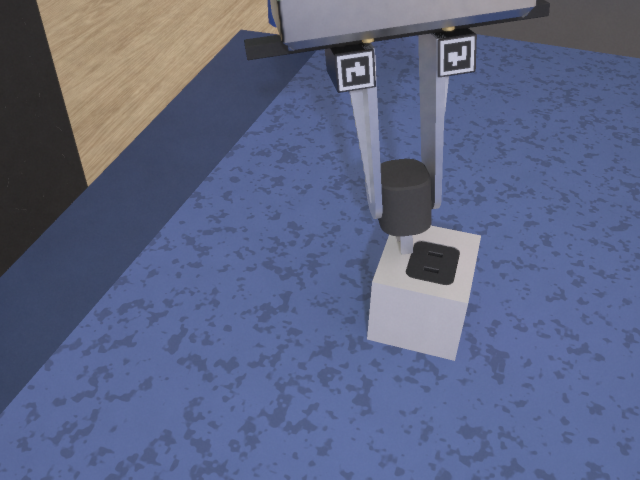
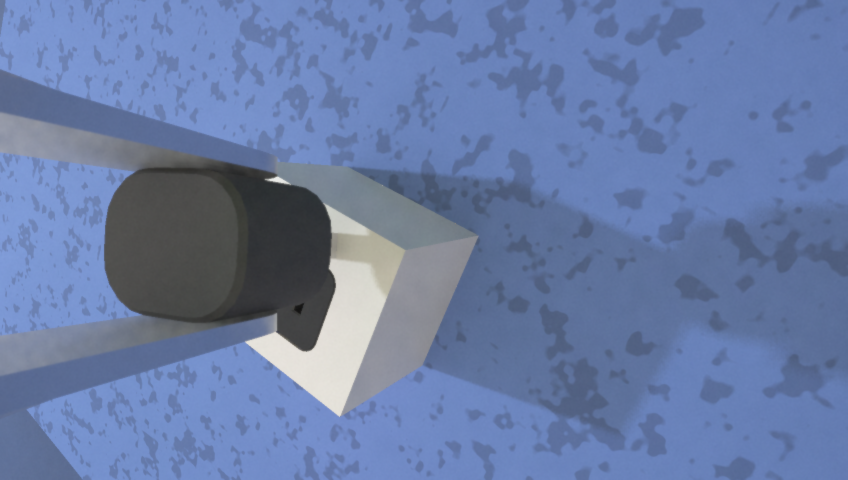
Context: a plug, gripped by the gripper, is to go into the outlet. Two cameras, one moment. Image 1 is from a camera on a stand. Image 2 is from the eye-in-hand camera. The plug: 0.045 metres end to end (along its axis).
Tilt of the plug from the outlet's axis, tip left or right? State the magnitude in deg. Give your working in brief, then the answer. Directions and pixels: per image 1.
Tip at (404, 247)
30 mm back along its center line: (402, 198)
If it were straight, that would be at (410, 202)
The difference has a component of 8.0 px left
At about 1.98 px/mm, that's 8.0 / 1.98 = 4.0 mm
Its rear end leans asin(4.0 / 30) = 8° that way, so its tip points right
Answer: 8 degrees right
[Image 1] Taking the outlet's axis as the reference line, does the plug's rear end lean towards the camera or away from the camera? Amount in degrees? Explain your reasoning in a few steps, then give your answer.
If it were straight, the plug would be seen about 49° from end-on
It's seen about 55° from end-on
Its rear end leans 55 - 49 = 6° away from the camera, so its tip points towards the camera
Answer: 6 degrees away
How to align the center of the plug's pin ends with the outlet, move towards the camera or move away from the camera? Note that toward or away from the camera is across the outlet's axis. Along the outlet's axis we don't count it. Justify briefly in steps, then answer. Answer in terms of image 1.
Image 1: tip at (404, 247), outlet at (433, 261)
Image 2: tip at (313, 243), outlet at (283, 289)
Let g be the gap along the axis, d the offset away from image 1's camera, and s the offset to the right in image 1
s ≈ -16.0 mm
In image 1 it looks 5.3 mm out along the axis: 0.75 g + 0.66 d + 0.02 s = 5.3
In image 2 it looks -9.5 mm out along the axis: 0.71 g - 0.59 d + 0.39 s = -9.5
Solving: g = 1.3 mm, d = 7.1 mm
Answer: Towards
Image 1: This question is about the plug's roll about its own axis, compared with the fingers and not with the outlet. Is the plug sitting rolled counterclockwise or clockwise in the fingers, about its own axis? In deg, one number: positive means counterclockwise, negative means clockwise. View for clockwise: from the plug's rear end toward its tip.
-4
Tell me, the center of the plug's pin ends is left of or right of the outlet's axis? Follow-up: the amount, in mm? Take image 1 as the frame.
16.0 mm left
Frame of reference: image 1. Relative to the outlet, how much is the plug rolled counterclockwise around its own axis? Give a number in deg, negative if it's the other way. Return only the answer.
+23
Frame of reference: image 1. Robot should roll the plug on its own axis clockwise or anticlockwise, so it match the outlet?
clockwise
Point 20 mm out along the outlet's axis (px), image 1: (438, 232)
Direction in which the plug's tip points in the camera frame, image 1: [0.10, 0.83, 0.55]
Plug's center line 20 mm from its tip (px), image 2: (261, 243)
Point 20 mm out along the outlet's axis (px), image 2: (222, 303)
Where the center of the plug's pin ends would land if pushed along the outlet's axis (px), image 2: (316, 243)
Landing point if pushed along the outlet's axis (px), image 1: (404, 248)
